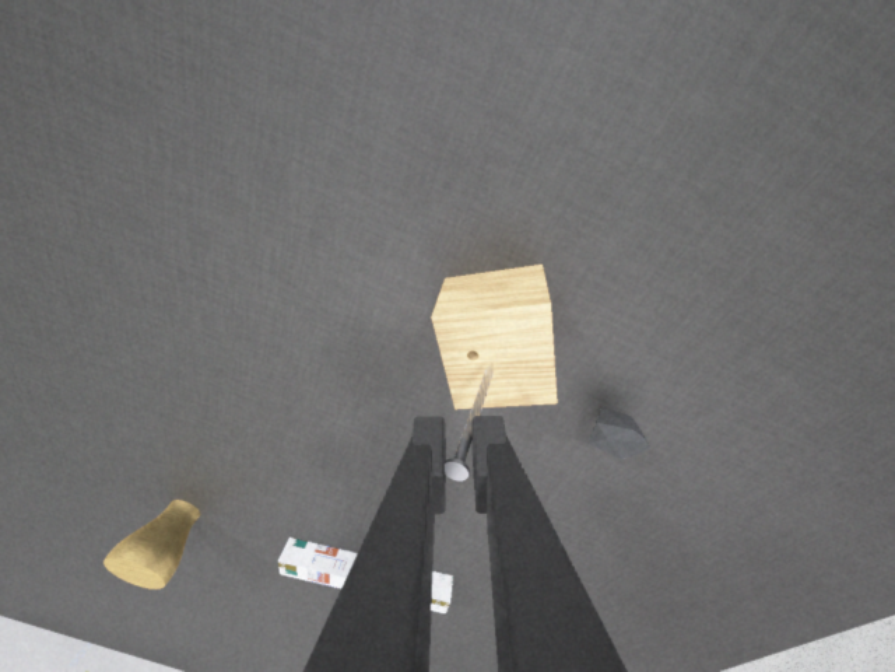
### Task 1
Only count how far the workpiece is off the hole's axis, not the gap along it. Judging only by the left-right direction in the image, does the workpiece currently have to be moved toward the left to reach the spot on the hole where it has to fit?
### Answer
Yes
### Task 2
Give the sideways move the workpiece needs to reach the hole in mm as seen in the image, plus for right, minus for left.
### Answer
-6 mm
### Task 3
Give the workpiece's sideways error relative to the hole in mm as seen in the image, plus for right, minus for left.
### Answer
+6 mm
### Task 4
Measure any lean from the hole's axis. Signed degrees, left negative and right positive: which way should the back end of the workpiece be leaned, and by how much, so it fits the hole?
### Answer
+9.0°
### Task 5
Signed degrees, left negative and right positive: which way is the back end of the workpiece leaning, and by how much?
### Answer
-9.0°
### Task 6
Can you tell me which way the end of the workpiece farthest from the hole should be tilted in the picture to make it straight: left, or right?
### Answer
Right
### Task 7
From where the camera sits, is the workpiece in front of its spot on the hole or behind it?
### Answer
in front
